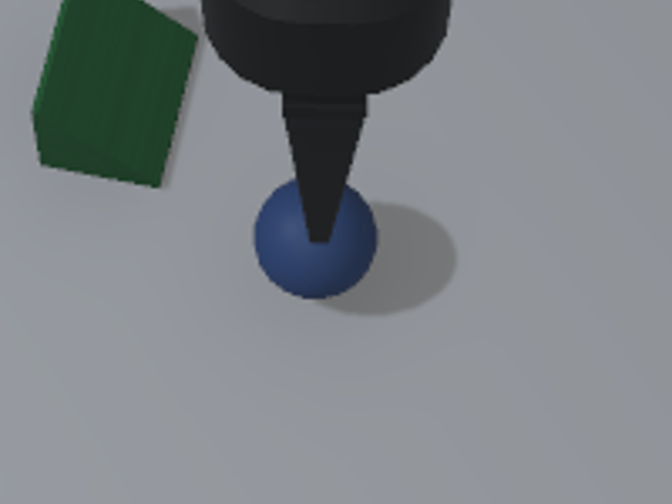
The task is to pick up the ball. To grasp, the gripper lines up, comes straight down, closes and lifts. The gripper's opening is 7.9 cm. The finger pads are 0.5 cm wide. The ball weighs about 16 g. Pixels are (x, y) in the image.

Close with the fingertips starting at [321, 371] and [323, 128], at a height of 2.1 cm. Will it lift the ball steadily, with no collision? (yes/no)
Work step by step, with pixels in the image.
Way in: clear.
The fingers overlap it by 1.7 cm from their tips.
Width at the pads: 3.6 cm
Once gripped, the pads press on it about 10° from head-on.
Weight: about 16 g
Center of mass: [315, 237], 0.2 cm horizontally from the middle of where it's gripped
The pads can hold that.
Answer: yes
